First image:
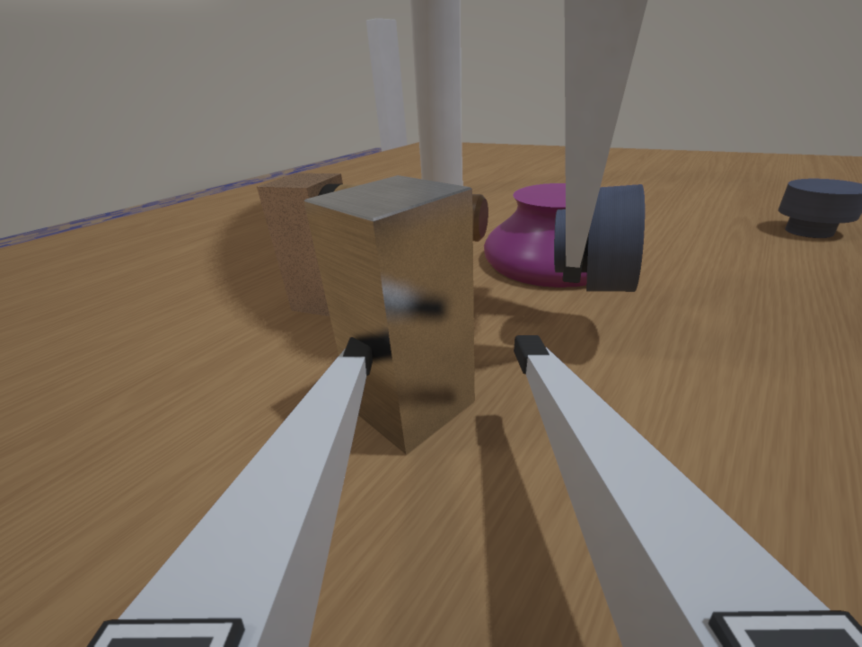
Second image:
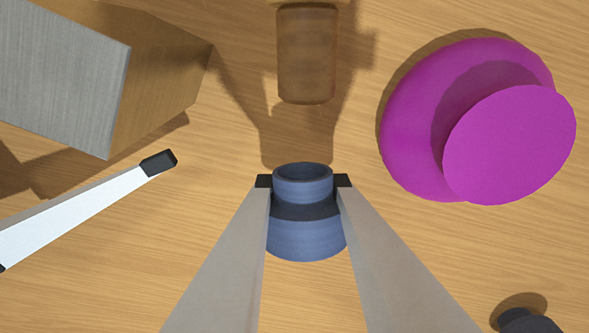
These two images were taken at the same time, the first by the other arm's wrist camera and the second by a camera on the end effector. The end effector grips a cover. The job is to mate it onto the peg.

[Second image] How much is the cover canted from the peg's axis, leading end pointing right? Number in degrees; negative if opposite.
-2.2
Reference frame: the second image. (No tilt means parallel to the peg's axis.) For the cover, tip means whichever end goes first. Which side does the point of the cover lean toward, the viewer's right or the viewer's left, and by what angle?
The viewer's left, 2.2°
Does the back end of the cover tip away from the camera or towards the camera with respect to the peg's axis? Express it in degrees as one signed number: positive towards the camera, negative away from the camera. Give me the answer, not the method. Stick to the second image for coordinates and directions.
5.0
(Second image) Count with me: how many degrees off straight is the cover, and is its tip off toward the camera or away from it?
5.0 degrees, away from the camera.
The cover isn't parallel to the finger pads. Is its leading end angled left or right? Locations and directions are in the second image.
Left
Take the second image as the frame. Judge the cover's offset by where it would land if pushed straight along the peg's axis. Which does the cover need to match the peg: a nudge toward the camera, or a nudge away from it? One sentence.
It needs a nudge toward the camera.
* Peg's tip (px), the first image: (483, 218)
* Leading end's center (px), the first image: (556, 241)
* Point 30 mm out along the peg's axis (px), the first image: (545, 221)
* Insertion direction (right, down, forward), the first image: [-0.93, -0.13, 0.33]
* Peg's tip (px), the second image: (306, 100)
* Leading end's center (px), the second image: (302, 170)
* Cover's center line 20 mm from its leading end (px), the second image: (303, 207)
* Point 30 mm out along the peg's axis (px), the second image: (305, 167)
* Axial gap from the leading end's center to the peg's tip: 36.1 mm
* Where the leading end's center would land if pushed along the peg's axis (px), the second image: (303, 96)
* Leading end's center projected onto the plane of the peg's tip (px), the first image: (483, 237)
